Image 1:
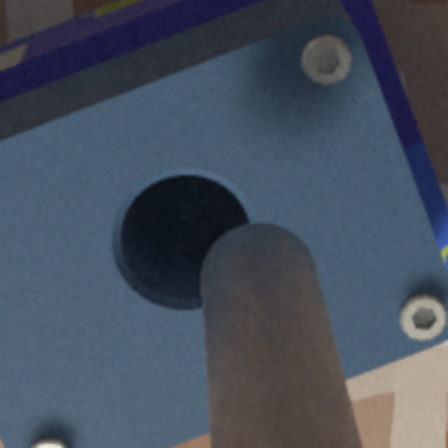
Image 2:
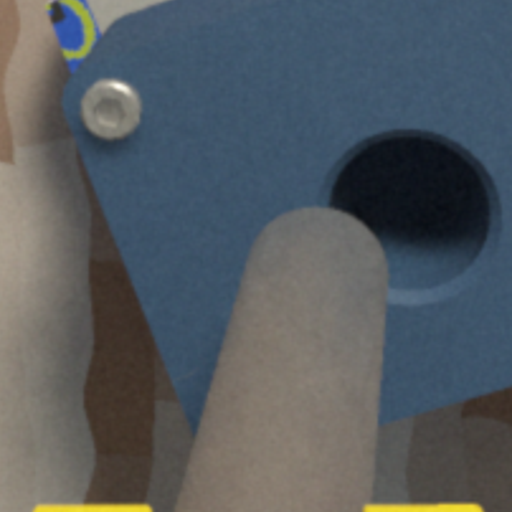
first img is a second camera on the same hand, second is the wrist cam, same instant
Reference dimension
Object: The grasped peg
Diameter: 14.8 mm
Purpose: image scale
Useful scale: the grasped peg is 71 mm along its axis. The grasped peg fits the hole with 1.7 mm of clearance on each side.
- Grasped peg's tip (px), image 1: (258, 277)
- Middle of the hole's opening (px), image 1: (186, 240)
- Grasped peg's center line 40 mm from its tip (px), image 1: (281, 422)
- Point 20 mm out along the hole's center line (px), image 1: (187, 295)
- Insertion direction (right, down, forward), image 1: [-0.08, -0.22, 0.97]
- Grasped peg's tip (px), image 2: (317, 275)
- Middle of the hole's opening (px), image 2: (408, 218)
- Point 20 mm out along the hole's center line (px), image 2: (405, 283)
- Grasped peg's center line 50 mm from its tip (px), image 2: (274, 509)
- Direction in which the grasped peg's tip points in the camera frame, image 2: [0.11, -0.21, 0.97]
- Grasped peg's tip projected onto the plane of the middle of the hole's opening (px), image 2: (326, 221)
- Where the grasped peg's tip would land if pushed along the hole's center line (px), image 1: (252, 233)

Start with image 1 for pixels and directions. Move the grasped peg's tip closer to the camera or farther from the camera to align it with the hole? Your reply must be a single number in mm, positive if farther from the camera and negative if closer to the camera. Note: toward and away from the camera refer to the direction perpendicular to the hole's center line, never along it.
0.0
